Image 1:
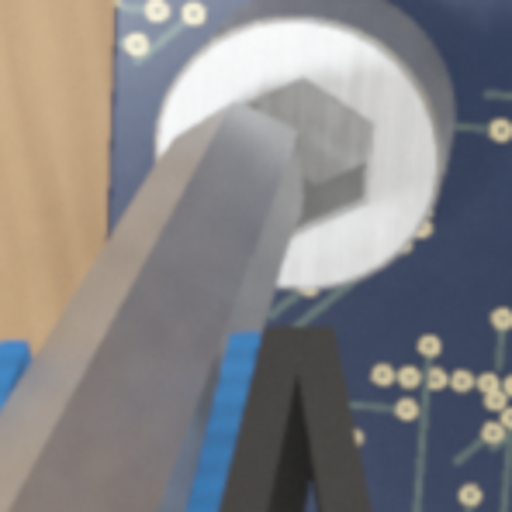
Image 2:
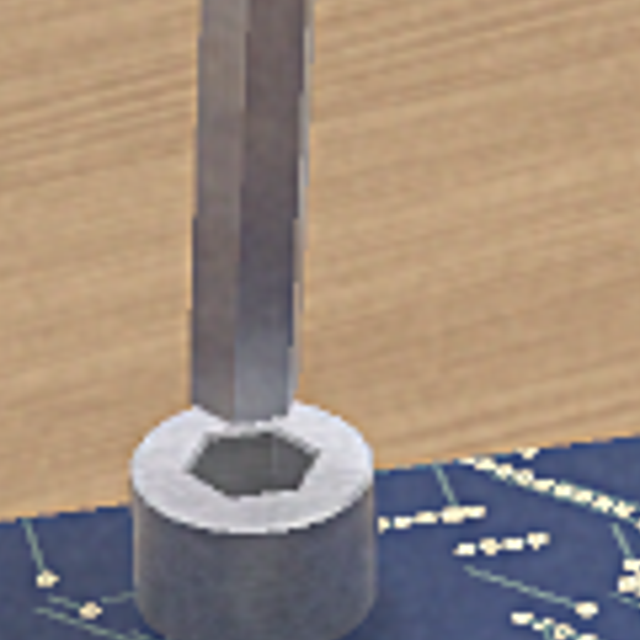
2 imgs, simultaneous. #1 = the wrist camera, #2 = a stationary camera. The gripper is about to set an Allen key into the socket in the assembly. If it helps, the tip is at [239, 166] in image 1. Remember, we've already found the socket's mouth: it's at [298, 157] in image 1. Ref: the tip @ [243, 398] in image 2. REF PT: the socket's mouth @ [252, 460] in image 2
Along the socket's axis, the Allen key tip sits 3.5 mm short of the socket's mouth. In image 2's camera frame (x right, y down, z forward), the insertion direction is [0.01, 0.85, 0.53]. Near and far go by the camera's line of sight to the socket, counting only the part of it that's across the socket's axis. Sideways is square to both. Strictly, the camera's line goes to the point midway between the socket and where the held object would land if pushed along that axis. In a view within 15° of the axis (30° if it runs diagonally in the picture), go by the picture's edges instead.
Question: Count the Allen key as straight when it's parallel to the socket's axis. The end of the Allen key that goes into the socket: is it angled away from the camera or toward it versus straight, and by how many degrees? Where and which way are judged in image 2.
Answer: Away from the camera, 2.6°
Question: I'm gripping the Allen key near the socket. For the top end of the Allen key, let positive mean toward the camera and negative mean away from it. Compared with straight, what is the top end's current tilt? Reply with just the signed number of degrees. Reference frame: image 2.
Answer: 2.6
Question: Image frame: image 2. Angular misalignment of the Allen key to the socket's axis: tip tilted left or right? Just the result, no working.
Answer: Left
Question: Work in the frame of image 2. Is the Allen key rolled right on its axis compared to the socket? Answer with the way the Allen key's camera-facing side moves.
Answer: Yes
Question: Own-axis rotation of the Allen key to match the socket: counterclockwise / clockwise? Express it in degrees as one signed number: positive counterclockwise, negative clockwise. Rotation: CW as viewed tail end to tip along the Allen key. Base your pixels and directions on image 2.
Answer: -7.3
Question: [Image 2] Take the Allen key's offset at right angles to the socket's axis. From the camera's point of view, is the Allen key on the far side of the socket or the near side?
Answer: The far side
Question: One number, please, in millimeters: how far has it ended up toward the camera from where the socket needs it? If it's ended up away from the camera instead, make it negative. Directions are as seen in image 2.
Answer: -3.0 mm
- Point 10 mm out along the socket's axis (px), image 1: [274, 203]
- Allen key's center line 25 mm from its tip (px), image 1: [183, 287]
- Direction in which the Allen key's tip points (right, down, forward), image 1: [-0.09, -0.22, 0.97]
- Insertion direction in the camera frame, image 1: [-0.03, -0.25, 0.97]
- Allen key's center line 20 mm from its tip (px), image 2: [252, 163]
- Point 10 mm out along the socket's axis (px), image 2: [249, 342]
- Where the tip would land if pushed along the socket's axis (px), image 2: [244, 438]
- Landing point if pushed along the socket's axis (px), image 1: [249, 151]
